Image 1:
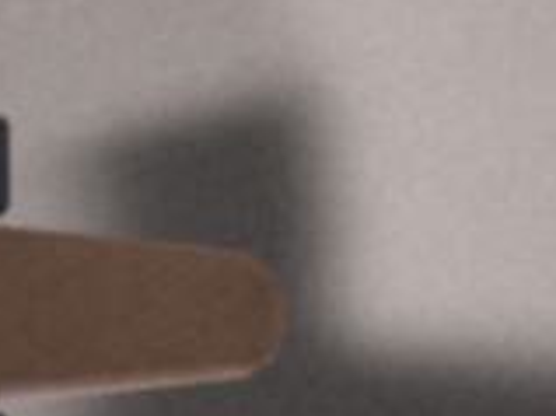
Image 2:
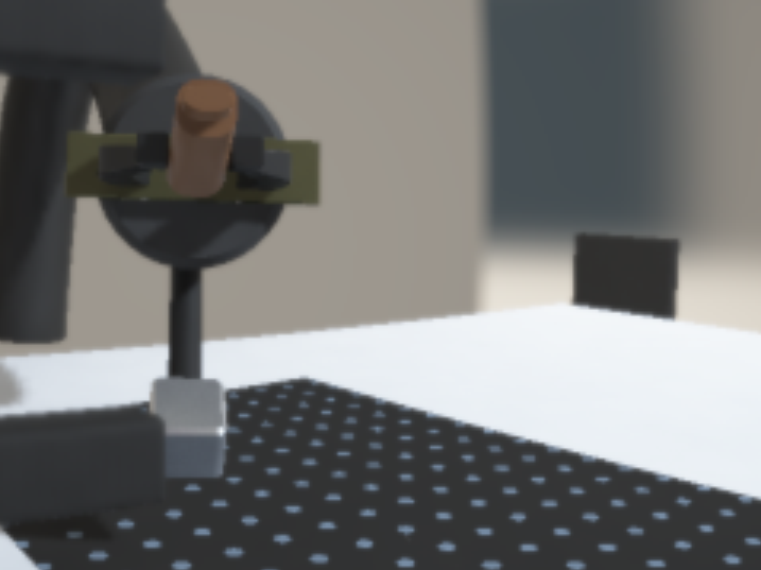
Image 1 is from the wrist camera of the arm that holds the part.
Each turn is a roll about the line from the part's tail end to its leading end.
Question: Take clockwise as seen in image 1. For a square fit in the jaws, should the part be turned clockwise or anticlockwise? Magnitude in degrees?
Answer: clockwise, 2°
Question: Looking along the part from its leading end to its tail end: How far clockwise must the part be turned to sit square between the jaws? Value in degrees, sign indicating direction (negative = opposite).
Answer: -2
